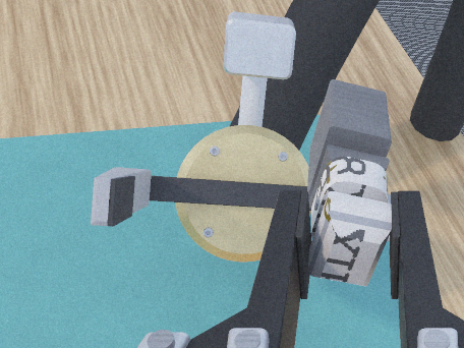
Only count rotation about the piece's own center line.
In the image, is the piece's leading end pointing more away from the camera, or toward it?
Away
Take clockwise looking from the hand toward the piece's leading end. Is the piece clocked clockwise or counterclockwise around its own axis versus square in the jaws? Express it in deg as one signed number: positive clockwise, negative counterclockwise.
17
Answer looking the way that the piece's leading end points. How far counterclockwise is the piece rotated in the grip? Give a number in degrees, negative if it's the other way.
-17
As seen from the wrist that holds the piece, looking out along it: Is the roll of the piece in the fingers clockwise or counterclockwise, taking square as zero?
Clockwise
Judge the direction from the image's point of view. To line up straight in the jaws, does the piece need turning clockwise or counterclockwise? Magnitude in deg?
Counterclockwise, 17°
